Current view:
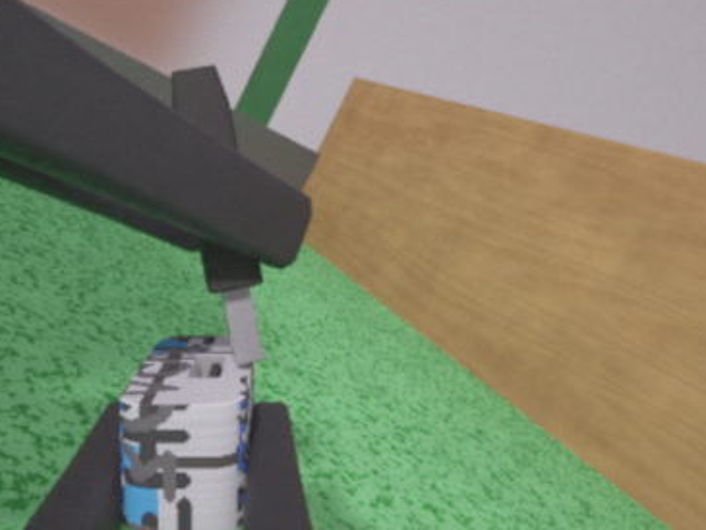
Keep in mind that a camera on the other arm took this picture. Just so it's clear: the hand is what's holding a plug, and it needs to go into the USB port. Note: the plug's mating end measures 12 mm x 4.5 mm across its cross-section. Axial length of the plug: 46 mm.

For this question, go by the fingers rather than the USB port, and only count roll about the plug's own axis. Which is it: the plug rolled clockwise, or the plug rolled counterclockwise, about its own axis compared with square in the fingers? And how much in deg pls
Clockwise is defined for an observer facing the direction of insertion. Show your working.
Across its leading end, its midline runs from (233, 358) to (260, 353)
Square in the fingers, that would run from (235, 359) to (258, 352)
So it's rolled about 28° clockwise
=> 28° clockwise

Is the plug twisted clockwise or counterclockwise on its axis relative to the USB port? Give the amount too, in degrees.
8° counterclockwise

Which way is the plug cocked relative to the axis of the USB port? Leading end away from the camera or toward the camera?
toward

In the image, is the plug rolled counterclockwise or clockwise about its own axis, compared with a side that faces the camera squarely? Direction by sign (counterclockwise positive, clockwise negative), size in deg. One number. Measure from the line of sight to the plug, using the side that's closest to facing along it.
3

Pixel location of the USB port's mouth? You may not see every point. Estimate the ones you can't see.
(208, 366)

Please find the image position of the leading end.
(247, 355)

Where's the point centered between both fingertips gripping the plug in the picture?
(249, 230)

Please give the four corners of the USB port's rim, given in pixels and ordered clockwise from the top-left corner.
(196, 355), (227, 355), (220, 377), (186, 377)

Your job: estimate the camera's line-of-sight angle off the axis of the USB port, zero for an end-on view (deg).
74

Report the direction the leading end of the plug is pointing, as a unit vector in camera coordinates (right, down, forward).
[0.19, 0.98, 0.06]

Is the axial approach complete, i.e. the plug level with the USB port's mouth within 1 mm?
yes

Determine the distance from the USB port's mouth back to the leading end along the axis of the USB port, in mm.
1.0

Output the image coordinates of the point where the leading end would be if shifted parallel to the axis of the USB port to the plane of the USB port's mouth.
(247, 361)
